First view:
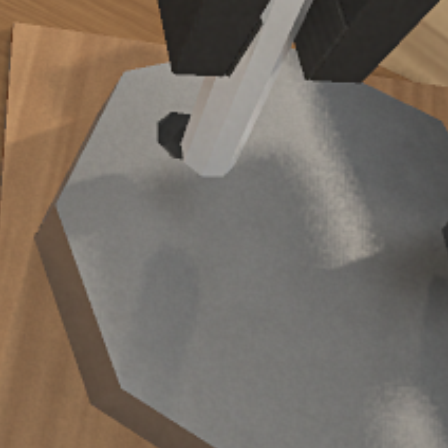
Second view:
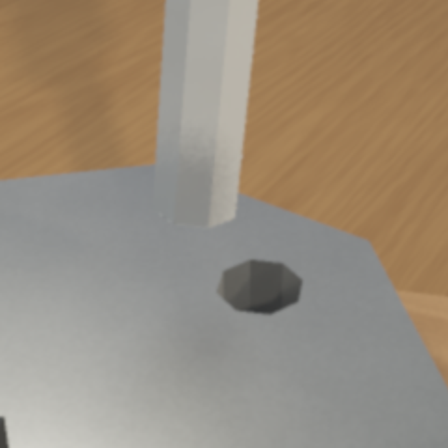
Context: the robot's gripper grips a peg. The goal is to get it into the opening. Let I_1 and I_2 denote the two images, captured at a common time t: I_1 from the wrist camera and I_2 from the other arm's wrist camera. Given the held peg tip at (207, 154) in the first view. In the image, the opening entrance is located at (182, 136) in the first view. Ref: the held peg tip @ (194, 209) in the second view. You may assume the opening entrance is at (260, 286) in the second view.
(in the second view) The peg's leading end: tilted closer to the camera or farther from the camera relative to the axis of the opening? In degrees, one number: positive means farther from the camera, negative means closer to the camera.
-7.2
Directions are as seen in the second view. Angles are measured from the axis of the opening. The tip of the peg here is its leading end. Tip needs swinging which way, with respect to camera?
Away from the camera.
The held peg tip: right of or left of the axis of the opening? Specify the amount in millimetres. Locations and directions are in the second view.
left, 9 mm
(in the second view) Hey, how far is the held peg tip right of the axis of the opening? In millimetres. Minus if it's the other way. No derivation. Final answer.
-9
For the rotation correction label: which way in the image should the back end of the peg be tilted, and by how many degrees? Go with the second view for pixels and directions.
Left, 5.3°
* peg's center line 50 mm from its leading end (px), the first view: (256, 35)
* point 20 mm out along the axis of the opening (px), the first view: (210, 103)
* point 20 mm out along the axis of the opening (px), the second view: (262, 161)
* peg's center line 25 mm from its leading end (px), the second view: (211, 20)
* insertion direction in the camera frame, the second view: [-0.04, 0.83, 0.55]
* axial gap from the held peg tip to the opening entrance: 12 mm
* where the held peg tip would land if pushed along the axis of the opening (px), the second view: (196, 285)
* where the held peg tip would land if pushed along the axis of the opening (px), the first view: (189, 172)
